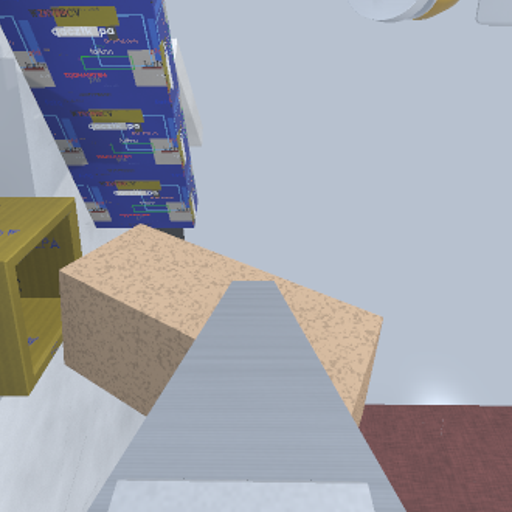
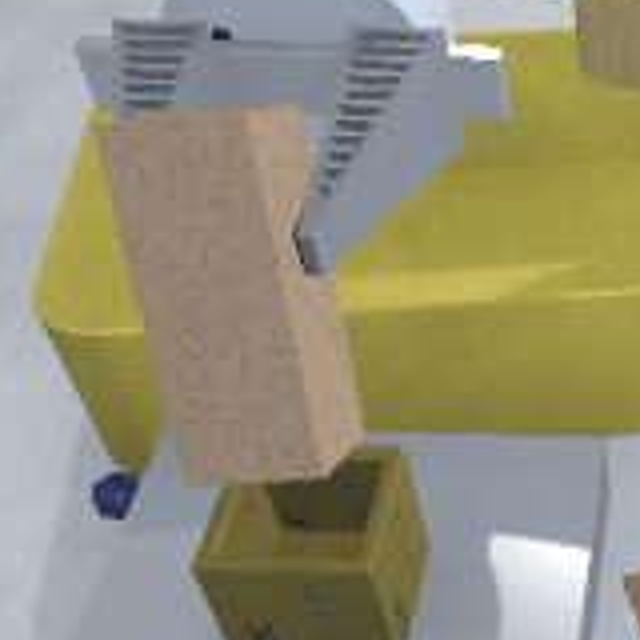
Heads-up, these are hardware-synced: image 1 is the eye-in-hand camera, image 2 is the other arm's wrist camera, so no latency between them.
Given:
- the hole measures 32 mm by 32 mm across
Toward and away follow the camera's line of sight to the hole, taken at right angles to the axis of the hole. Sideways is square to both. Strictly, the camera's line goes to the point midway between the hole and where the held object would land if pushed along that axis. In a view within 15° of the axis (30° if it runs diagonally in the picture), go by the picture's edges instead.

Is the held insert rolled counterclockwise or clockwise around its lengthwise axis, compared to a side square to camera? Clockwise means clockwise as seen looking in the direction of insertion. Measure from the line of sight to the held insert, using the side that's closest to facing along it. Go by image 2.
Clockwise
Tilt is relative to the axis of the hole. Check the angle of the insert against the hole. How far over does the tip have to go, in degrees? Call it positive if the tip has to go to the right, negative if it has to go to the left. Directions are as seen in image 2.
+7°
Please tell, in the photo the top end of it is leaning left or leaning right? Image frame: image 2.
right
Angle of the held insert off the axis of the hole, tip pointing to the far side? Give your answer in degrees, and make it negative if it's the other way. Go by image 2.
-27
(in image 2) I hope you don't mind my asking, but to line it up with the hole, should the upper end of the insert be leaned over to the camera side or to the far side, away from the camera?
Camera side
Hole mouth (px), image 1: [55, 285]
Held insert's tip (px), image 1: [105, 289]
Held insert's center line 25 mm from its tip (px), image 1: [170, 321]
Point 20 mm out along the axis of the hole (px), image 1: [120, 285]
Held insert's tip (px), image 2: [279, 460]
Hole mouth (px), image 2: [301, 503]
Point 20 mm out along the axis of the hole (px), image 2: [280, 445]
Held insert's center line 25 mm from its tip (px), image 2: [255, 355]
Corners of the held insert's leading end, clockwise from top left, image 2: [185, 488], [238, 444], [365, 435], [324, 478]
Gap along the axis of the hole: 15.0 mm
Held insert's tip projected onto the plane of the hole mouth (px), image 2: [295, 504]
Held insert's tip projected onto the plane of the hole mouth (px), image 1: [55, 288]
